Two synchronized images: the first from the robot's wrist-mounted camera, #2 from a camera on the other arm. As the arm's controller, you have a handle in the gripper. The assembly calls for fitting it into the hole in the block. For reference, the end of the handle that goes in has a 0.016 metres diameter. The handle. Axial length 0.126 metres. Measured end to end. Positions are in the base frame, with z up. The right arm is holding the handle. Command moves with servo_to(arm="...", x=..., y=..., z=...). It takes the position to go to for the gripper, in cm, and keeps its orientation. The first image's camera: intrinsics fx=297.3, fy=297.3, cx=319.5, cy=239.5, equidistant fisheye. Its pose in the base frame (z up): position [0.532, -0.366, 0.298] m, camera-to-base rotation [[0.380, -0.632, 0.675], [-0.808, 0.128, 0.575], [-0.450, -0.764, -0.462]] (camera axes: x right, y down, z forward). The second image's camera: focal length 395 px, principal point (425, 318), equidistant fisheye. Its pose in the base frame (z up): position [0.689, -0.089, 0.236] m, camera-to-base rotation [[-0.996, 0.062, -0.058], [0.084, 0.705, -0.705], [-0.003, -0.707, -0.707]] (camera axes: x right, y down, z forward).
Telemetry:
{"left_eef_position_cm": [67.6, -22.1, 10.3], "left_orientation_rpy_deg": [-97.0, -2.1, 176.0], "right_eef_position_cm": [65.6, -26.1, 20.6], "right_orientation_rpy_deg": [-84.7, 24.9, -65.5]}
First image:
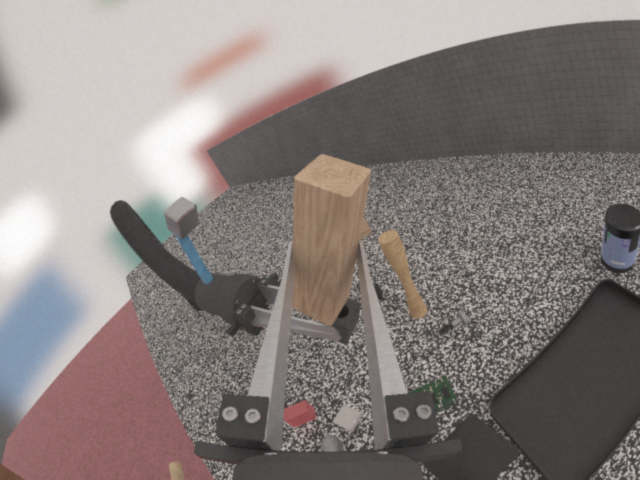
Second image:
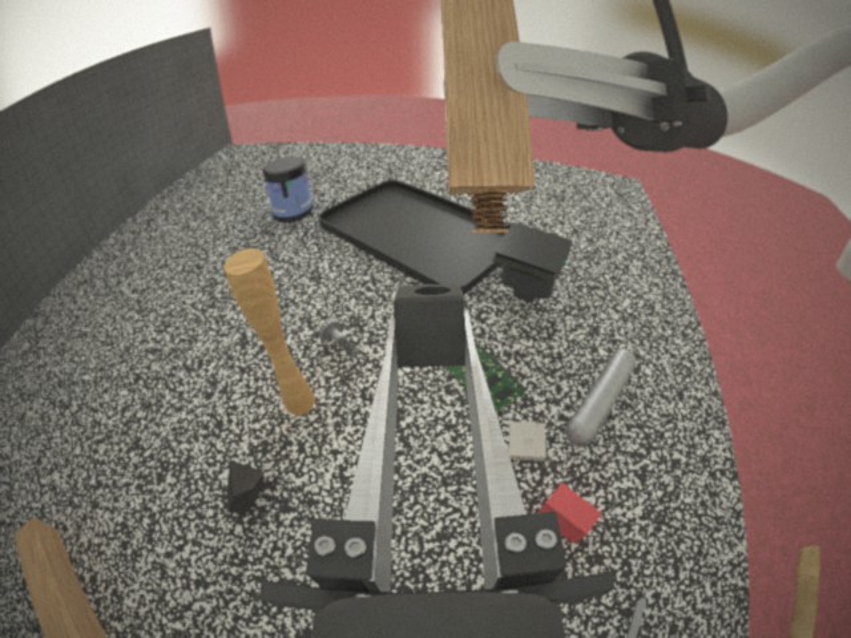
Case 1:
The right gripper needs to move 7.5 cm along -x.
servo_to(arm="right", x=58.1, y=-26.1, z=20.6)
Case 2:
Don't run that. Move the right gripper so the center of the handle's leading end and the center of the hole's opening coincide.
servo_to(arm="right", x=68.0, y=-25.7, z=17.9)
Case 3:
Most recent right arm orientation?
[-84.7, 24.9, -65.5]
